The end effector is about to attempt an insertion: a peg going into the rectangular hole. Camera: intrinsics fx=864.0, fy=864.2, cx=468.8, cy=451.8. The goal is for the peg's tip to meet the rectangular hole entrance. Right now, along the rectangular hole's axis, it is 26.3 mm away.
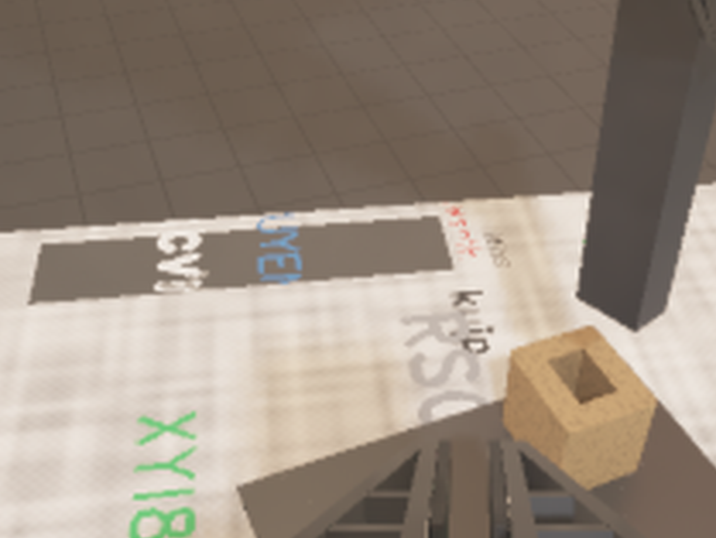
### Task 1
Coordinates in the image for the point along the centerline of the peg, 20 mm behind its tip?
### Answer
[639, 205]
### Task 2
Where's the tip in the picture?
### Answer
[619, 307]
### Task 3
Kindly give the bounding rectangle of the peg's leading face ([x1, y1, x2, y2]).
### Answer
[579, 283, 660, 332]
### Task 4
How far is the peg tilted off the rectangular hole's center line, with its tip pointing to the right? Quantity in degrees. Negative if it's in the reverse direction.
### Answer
1
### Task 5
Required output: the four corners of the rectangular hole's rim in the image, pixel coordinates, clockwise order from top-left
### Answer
[546, 360], [583, 348], [618, 391], [580, 404]
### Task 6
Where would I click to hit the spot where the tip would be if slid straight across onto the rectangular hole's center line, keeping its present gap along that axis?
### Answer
[602, 271]
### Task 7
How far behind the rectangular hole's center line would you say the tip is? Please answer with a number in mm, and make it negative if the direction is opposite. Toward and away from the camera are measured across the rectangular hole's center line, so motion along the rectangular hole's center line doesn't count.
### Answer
-9.0
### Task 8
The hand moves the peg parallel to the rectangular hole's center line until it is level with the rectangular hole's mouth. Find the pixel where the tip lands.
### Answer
[596, 410]
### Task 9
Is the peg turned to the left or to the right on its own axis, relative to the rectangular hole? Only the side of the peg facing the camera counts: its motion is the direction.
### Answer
right
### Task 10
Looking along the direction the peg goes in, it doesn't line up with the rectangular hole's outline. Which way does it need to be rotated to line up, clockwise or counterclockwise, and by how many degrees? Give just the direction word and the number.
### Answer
clockwise 19
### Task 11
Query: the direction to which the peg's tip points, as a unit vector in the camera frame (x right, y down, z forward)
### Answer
[-0.03, 0.68, 0.73]
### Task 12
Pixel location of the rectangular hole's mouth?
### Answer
[582, 375]
